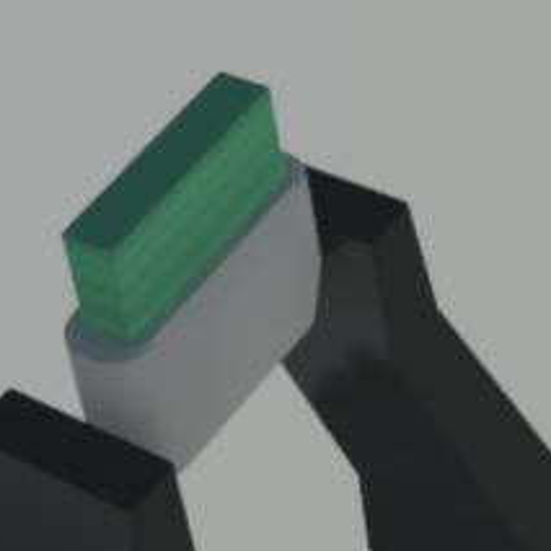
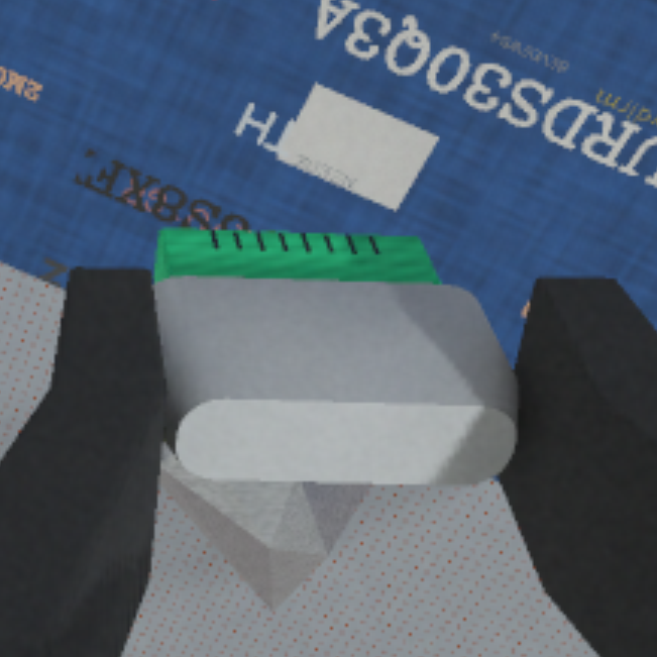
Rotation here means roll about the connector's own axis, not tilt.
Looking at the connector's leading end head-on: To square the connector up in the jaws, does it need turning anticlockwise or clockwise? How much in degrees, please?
2 degrees clockwise
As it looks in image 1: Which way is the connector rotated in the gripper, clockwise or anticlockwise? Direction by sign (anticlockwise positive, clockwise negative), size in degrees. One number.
+2
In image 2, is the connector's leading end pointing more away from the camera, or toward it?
away
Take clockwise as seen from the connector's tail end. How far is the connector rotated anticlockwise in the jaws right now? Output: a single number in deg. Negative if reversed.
-2
